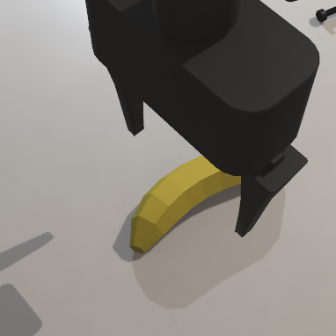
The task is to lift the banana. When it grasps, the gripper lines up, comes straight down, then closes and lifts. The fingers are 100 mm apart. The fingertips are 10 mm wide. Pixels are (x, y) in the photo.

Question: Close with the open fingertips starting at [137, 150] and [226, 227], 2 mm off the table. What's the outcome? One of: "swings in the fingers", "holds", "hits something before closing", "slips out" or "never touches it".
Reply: holds
